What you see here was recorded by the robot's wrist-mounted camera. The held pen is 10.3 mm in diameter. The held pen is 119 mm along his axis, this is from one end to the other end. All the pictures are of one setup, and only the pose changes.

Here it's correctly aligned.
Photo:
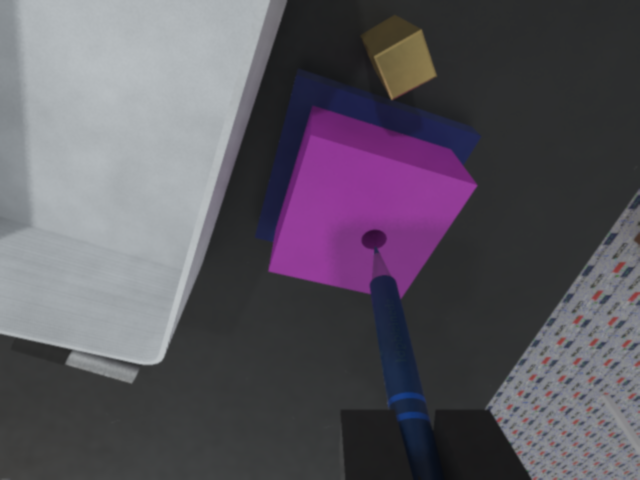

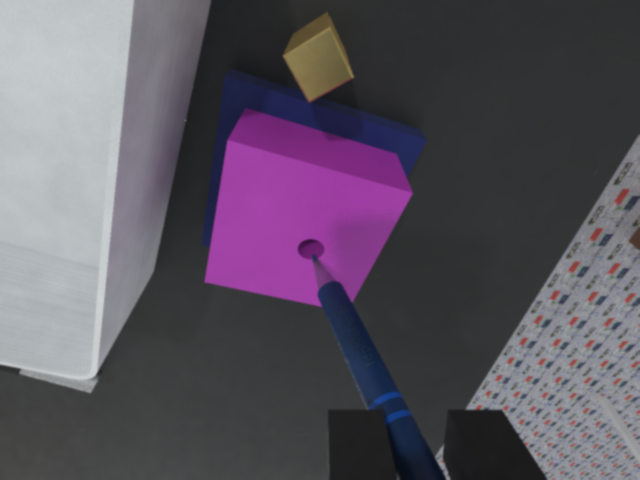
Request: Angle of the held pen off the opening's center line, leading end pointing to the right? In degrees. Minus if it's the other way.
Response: -18.7
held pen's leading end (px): [312, 255]
